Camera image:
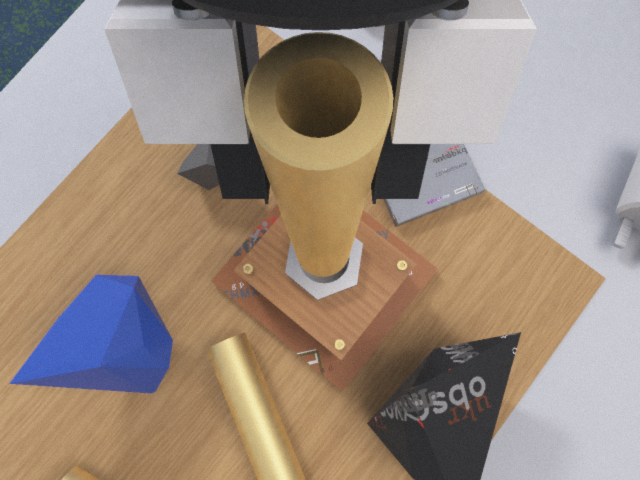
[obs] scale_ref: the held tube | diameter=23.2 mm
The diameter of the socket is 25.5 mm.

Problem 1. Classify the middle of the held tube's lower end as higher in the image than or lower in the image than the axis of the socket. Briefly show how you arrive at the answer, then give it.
Tip at (322, 249), socket at (324, 258)
Gap along the axis ≈ 38.1 mm
Pushed straight in, it lands at (322, 261)
Its miss has a component of 3.8 px toward the bottom of the picture
Scale that way ≈ 1.96 px/mm
Offset = 3.8 / 1.96 = 1.9 mm
Answer: lower
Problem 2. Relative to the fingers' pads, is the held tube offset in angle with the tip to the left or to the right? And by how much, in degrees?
1° right
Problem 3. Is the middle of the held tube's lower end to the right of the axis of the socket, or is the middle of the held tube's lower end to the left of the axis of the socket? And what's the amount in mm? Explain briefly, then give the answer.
Tip at (322, 249), socket at (324, 258)
Gap along the axis ≈ 38.1 mm
Pushed straight in, it lands at (322, 261)
Its miss has a component of 1.7 px to the left
Scale that way ≈ 1.98 px/mm
Offset = 1.7 / 1.98 = 0.9 mm
Answer: 0.9 mm left
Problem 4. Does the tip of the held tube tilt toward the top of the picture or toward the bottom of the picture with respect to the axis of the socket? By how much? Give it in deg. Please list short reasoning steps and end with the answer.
Tip at (322, 249)
50 mm back along its center line: (322, 224)
If it were straight, that would be at (323, 225)
The difference has a component of 1.5 px toward the top of the picture
At about 2.97 px/mm, that's 1.5 / 2.97 = 0.5 mm
Its upper end leans asin(0.5 / 50) = 1° that way, so its tip points toward the bottom of the picture
Answer: 1° down
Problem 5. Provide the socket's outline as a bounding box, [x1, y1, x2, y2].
[299, 233, 349, 283]
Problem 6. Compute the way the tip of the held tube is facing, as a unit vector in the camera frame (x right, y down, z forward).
[0.01, 0.19, 0.98]
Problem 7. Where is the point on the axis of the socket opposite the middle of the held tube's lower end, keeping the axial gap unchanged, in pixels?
(324, 245)
